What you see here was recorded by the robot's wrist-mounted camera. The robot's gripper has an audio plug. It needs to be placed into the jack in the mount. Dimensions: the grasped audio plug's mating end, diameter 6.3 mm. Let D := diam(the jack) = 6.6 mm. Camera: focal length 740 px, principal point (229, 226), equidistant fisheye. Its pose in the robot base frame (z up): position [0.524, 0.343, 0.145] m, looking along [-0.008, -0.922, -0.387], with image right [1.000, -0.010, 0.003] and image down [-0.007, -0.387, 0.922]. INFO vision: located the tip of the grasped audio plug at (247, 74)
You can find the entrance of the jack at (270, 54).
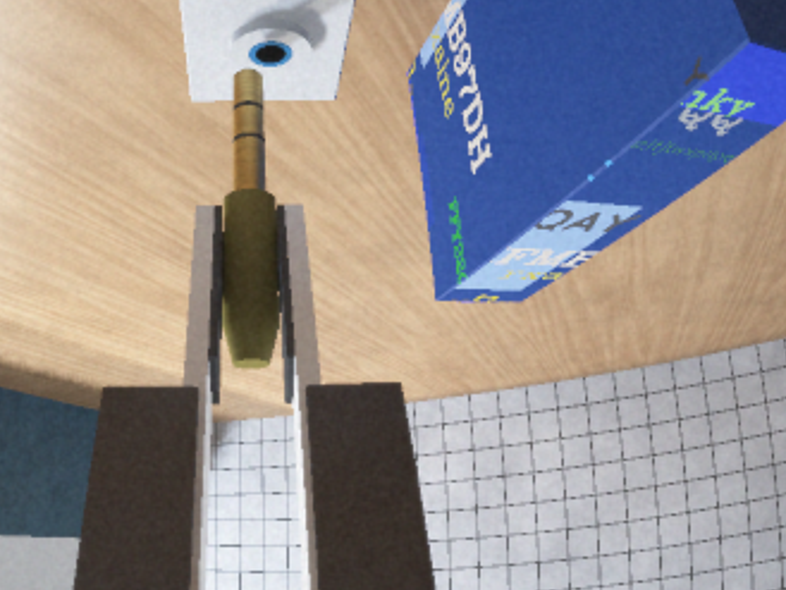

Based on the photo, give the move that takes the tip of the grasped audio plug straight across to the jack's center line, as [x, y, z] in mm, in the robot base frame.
[4.9, 1.1, 0.0]

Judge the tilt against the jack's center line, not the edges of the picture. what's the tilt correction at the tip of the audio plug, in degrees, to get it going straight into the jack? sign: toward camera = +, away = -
+3°

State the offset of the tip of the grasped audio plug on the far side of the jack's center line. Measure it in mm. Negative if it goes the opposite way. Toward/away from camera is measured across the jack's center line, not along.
+0.9

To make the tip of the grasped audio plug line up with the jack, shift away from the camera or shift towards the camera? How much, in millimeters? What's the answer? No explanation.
Towards, 0.9 mm

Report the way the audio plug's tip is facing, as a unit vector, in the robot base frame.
[0.00, -0.05, -1.00]

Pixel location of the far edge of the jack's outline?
(270, 63)

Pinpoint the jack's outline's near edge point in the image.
(270, 44)

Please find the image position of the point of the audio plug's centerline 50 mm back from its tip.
(250, 300)

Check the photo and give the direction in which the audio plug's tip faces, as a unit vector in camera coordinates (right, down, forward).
[0.00, -0.90, 0.43]

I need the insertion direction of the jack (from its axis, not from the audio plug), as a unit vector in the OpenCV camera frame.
[0.00, -0.92, 0.39]

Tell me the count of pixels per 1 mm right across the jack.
4.7

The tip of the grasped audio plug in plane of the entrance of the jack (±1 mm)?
No

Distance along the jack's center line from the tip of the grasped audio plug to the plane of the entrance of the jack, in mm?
4.5 mm

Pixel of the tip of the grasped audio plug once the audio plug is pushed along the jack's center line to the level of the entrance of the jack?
(247, 57)

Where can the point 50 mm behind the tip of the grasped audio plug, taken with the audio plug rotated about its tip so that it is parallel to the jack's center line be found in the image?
(251, 304)
